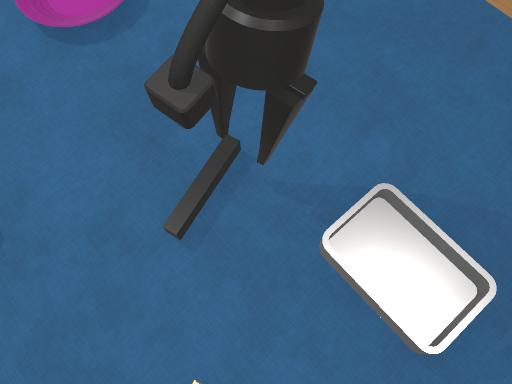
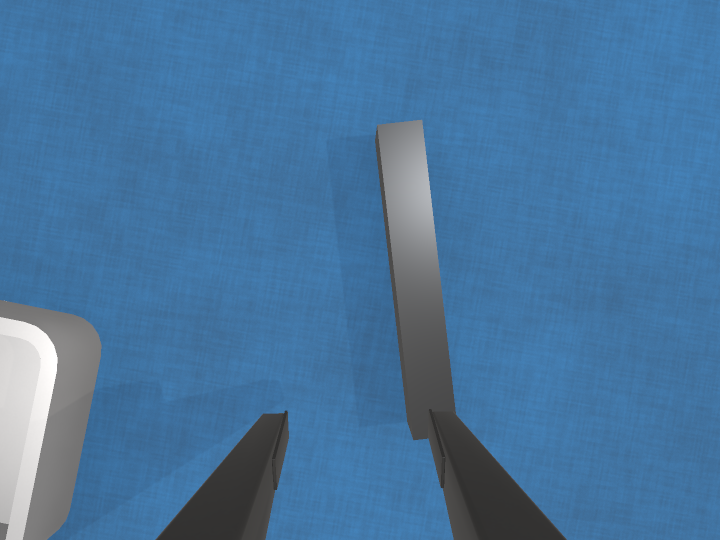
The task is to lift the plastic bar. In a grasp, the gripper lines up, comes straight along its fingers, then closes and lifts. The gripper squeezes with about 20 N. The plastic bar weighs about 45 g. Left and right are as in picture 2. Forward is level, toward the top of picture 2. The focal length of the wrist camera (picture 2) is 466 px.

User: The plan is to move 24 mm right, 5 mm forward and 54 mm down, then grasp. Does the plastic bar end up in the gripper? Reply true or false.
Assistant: true

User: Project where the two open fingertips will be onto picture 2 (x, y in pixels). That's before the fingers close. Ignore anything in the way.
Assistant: (364, 369) and (466, 368)
